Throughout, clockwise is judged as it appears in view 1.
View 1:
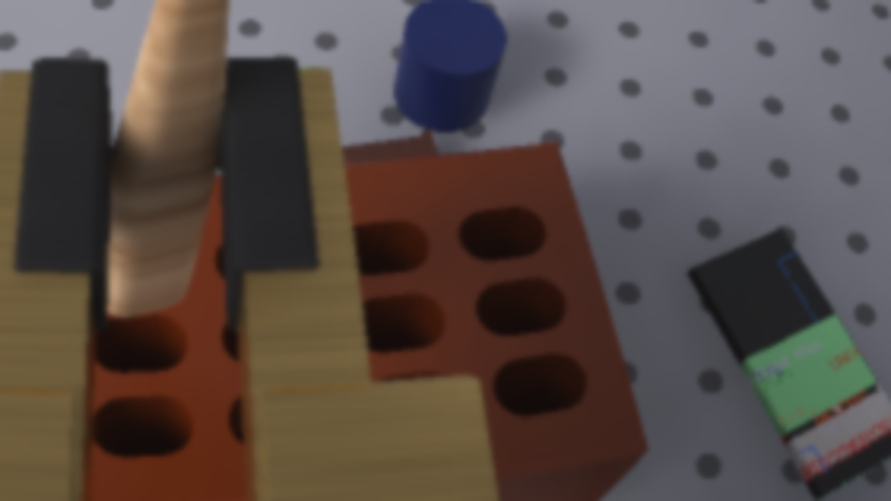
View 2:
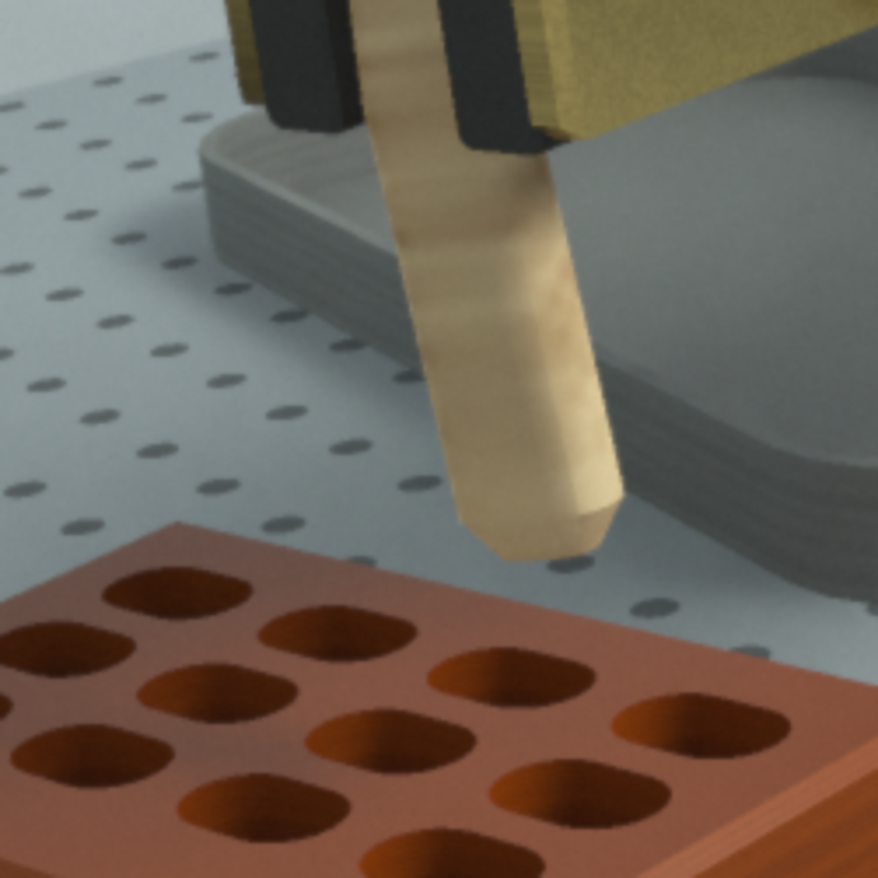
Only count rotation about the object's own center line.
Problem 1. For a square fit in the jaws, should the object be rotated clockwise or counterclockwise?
Clockwise
